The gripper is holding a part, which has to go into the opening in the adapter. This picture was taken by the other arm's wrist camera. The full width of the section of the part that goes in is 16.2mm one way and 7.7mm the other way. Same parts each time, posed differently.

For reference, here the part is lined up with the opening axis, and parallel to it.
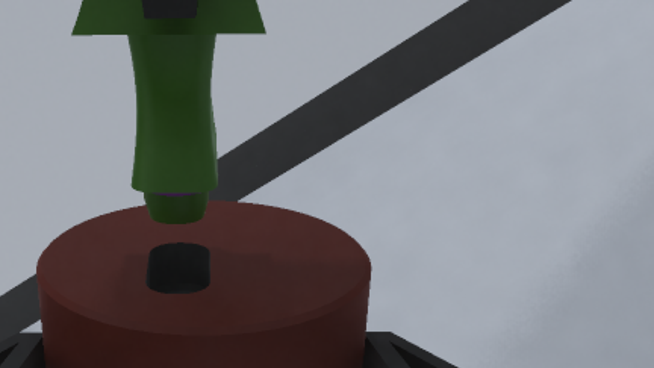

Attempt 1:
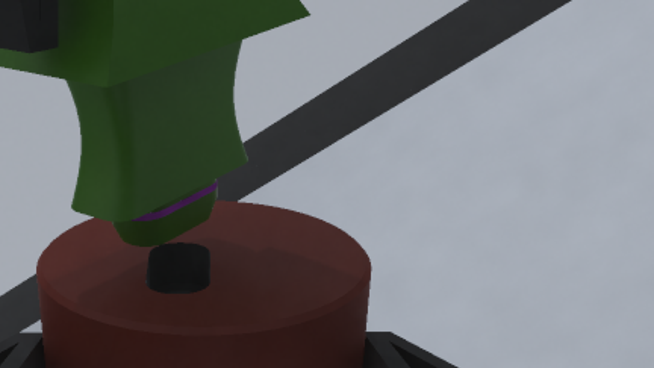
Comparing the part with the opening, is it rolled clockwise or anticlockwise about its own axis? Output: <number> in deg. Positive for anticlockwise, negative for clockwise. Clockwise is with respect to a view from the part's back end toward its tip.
-37

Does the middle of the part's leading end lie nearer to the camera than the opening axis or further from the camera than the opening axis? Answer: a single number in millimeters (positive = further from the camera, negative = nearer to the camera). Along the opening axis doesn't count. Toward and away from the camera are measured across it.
2.8

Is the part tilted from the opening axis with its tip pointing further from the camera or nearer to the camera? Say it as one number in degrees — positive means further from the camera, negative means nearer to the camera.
2

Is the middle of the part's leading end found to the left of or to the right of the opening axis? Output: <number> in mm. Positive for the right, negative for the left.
-1.5
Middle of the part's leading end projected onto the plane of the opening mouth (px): [167, 258]
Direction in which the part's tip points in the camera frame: [0.03, 0.85, 0.53]

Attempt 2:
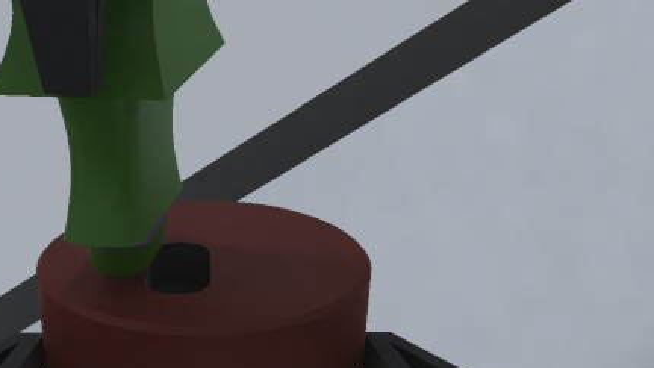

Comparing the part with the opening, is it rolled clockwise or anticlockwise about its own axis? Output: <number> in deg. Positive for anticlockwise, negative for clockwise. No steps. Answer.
-10

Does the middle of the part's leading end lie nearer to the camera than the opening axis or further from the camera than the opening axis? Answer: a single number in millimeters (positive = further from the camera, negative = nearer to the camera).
0.4

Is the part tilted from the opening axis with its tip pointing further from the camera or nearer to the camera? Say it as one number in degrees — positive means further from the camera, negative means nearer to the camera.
-2

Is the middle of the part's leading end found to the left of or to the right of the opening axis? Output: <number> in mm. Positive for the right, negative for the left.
-6.3
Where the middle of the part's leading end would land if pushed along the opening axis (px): [129, 266]
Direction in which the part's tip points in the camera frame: [0.01, 0.89, 0.46]

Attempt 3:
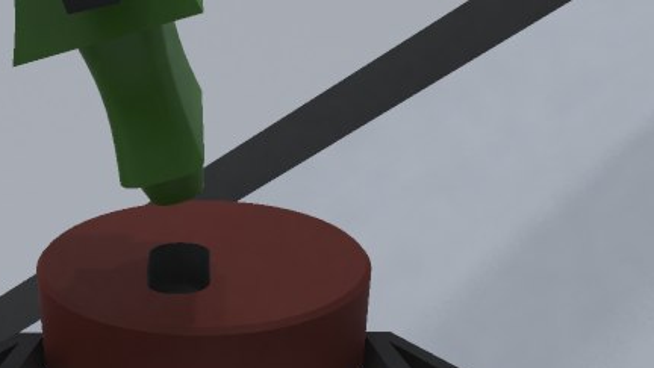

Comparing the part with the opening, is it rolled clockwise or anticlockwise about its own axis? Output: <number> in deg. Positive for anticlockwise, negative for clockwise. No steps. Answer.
0

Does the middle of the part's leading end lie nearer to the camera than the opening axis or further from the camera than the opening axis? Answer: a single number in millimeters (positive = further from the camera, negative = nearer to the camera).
0.0

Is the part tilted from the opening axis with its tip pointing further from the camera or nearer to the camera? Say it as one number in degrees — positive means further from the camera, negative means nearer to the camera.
7

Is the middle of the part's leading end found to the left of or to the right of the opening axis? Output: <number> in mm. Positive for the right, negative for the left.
0.0
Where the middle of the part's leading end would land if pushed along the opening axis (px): [179, 267]
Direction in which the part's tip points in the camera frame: [0.26, 0.77, 0.58]

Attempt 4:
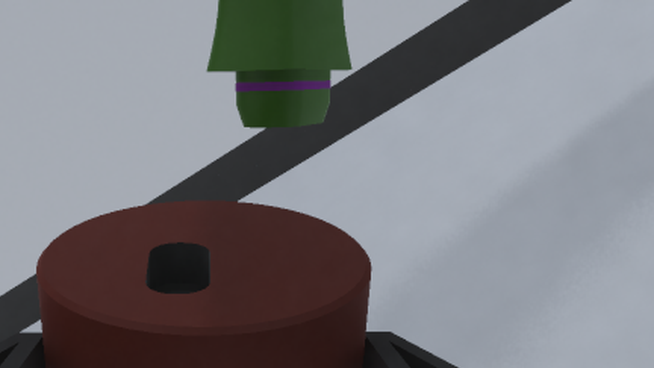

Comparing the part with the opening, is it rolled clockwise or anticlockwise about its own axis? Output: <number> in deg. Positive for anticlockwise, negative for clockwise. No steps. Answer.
-24

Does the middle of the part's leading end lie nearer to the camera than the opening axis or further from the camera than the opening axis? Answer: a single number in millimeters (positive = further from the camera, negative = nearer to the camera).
-2.3

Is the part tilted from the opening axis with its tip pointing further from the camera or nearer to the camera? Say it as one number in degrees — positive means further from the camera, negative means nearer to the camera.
-13

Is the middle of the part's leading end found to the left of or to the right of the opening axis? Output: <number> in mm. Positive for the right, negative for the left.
12.6
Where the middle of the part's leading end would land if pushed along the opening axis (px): [278, 274]
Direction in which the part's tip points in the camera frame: [0.03, 0.96, 0.29]

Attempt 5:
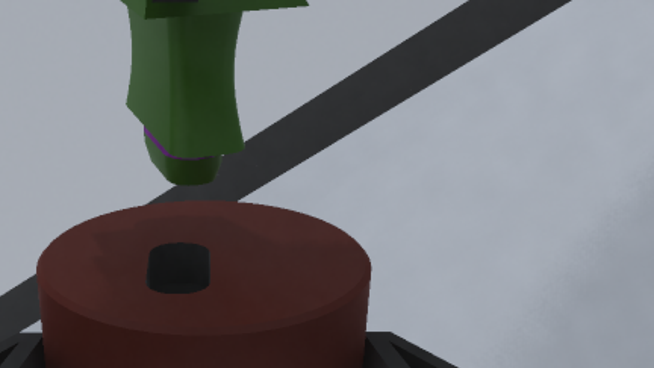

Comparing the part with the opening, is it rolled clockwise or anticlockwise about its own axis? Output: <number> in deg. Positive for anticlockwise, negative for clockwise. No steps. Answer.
18

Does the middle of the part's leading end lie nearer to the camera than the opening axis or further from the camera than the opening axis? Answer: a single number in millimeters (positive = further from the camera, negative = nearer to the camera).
12.5

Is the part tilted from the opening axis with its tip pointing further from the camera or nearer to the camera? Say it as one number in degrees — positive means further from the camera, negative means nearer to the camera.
2

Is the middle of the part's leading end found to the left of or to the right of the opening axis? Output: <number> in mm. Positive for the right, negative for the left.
0.7
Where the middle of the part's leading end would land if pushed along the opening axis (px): [183, 231]
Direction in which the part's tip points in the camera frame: [0.01, 0.85, 0.53]

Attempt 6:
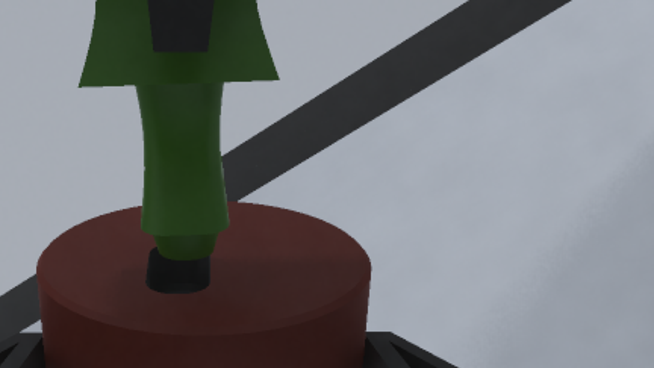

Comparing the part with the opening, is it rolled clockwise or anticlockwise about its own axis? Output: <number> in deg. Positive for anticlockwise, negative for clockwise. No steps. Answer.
1

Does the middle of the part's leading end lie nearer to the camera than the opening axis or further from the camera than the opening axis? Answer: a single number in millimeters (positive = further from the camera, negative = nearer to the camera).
-4.2

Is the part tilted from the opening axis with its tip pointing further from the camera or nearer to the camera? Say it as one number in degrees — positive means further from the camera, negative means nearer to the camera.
3

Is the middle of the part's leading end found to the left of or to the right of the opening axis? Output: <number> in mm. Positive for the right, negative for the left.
0.9
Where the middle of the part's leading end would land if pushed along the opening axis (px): [186, 280]
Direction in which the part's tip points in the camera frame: [0.03, 0.84, 0.54]

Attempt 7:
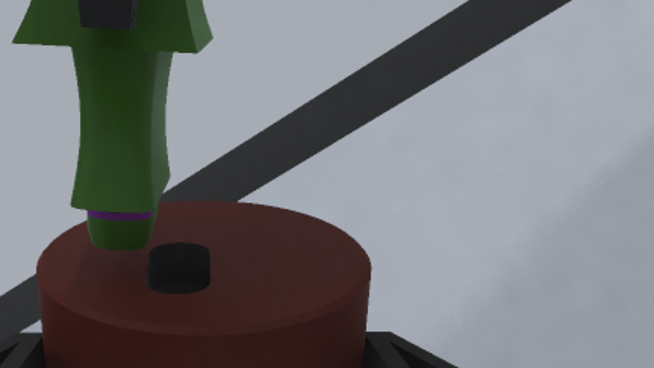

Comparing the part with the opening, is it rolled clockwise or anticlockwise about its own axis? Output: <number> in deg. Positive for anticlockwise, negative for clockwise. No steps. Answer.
-3

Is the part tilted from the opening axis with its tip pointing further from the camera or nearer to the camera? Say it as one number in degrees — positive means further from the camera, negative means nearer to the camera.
-8

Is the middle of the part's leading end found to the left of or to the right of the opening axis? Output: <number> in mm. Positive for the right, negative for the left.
-6.9
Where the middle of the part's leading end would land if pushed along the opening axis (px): [124, 267]
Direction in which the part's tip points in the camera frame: [-0.05, 0.93, 0.37]
